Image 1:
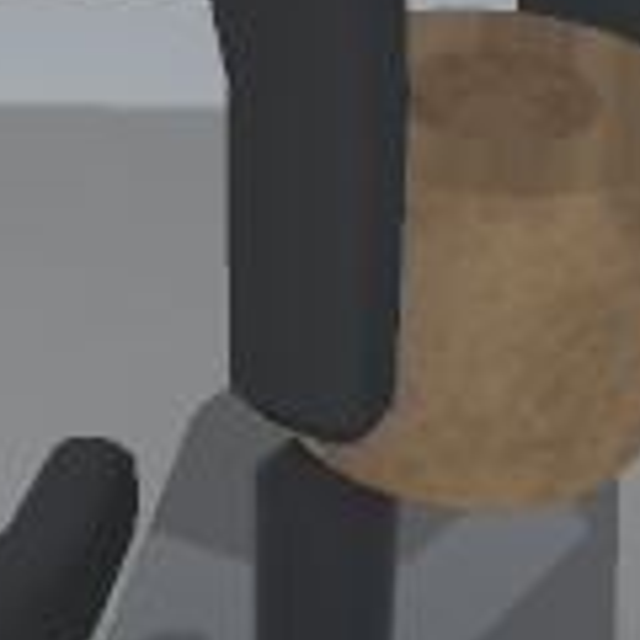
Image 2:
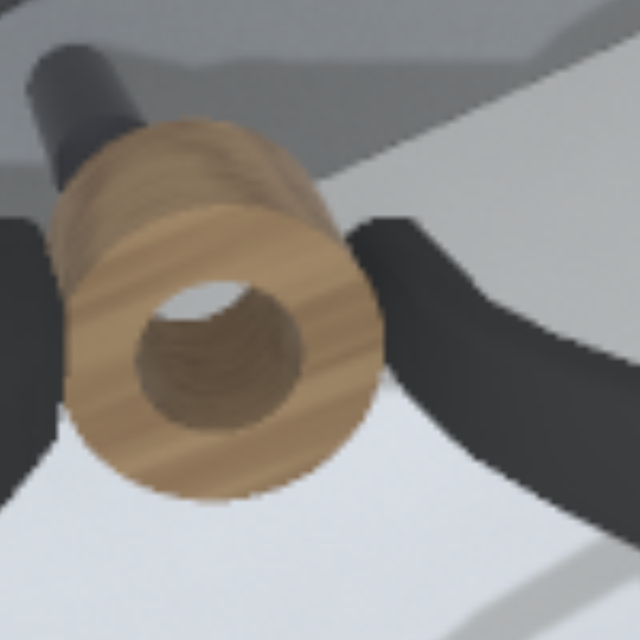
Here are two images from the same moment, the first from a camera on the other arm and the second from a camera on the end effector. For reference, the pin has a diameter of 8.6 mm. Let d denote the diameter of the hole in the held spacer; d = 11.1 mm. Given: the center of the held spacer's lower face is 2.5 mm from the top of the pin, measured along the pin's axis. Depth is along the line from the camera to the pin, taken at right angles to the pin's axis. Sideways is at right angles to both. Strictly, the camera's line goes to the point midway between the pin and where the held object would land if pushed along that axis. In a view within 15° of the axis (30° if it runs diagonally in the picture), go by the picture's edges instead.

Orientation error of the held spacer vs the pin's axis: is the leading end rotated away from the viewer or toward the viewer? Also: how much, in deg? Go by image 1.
Away, 4°
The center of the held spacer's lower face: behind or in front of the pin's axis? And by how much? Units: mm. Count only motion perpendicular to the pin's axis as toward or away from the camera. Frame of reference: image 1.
Behind, 2.0 mm
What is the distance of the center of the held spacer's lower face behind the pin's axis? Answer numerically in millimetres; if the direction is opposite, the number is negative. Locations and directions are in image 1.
2.0
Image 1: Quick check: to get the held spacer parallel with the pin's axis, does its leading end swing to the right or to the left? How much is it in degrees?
Right, 1°
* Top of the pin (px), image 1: (328, 445)
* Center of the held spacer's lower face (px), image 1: (466, 396)
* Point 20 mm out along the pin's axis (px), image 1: (336, 116)
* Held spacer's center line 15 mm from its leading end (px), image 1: (489, 162)
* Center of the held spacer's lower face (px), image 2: (187, 253)
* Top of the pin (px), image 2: (111, 174)
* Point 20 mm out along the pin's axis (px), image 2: (149, 257)
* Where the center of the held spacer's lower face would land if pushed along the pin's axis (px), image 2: (181, 243)
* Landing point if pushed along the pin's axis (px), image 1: (463, 434)
